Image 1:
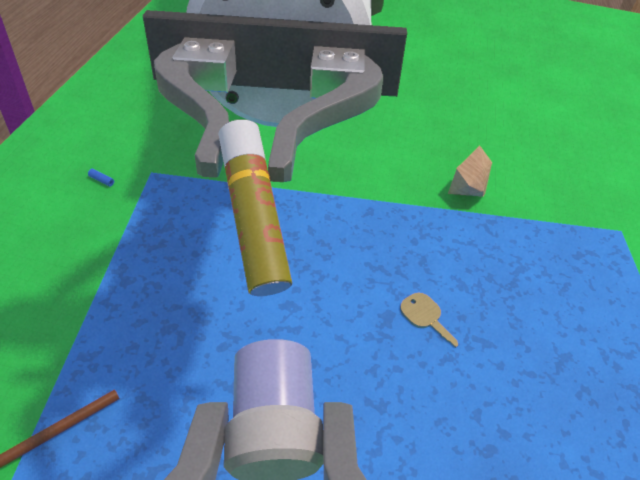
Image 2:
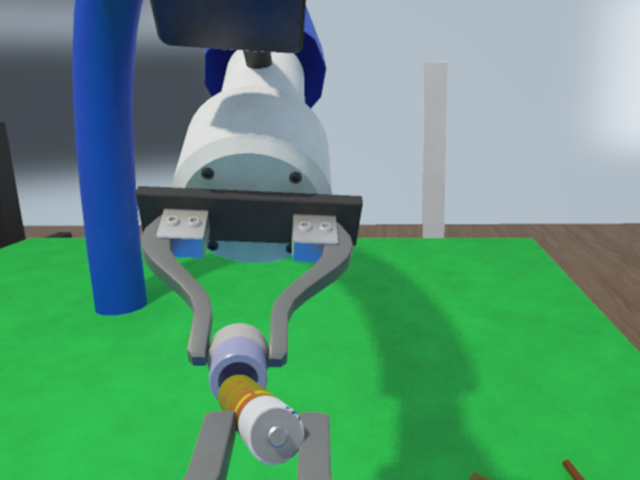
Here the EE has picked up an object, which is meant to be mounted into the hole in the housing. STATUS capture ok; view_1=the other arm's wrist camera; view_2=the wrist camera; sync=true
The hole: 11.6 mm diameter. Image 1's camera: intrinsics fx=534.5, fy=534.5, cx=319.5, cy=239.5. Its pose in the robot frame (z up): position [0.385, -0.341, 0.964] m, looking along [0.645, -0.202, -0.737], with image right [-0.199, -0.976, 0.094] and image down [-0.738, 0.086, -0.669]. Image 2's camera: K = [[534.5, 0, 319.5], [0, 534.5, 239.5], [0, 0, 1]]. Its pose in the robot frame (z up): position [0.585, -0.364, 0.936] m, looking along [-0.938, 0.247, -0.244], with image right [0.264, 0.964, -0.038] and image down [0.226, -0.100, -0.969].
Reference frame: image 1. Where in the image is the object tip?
(270, 289)

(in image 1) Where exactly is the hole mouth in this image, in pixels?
(272, 356)

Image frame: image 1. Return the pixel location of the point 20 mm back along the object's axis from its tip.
(255, 212)

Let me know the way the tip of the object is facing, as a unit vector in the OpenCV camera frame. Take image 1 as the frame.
[0.22, 0.91, -0.35]

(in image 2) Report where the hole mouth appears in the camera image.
(238, 380)

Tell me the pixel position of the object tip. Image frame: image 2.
(238, 395)

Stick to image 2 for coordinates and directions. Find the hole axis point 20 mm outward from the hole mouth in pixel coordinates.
(237, 414)

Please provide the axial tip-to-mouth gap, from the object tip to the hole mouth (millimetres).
15

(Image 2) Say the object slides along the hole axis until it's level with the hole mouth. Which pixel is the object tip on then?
(238, 371)

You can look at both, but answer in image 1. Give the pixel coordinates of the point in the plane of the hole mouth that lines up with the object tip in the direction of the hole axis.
(272, 350)

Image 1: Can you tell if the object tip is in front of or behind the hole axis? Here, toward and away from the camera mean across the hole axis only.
In front

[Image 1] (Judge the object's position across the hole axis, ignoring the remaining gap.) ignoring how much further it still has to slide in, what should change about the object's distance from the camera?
make it farther

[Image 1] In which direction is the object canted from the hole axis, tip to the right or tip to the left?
Right

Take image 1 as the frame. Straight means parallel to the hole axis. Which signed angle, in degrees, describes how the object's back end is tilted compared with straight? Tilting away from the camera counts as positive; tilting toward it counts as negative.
-15.4°

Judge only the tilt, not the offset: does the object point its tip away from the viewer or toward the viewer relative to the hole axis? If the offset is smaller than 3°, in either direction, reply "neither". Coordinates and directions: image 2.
Away

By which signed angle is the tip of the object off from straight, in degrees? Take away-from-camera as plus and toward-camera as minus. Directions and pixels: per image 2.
+15.9°
